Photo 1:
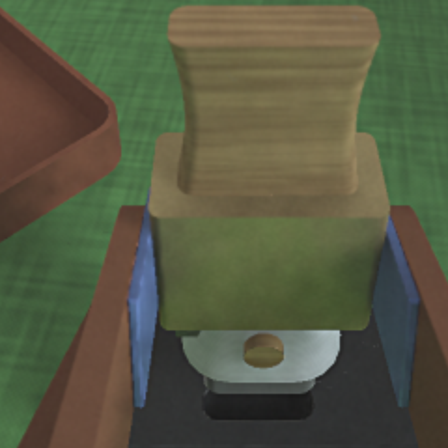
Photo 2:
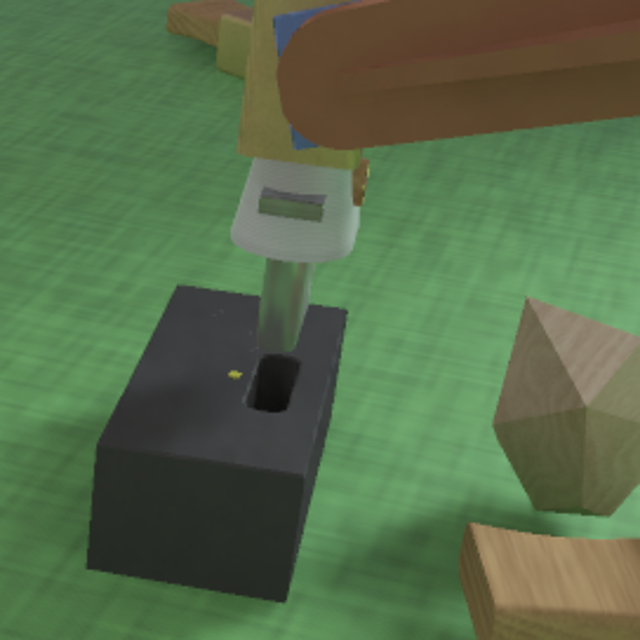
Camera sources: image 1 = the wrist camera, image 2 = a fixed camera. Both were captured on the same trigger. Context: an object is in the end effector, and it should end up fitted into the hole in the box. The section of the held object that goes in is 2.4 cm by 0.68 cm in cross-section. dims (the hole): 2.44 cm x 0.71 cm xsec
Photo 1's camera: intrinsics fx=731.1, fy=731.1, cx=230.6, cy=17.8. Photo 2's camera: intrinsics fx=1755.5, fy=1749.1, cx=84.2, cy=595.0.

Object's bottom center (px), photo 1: [259, 378]
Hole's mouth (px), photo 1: [258, 402]
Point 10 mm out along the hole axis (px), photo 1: [259, 379]
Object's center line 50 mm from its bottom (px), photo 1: [265, 230]
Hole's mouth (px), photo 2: [273, 382]
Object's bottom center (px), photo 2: [281, 326]
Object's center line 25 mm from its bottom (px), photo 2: [301, 183]
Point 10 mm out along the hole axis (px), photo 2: [280, 328]
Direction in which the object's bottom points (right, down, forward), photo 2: [-0.07, 0.85, 0.52]
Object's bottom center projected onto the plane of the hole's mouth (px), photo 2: [274, 382]
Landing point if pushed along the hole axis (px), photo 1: [258, 403]
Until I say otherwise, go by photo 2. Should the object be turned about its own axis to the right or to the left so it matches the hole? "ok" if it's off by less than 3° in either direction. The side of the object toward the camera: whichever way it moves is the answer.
ok
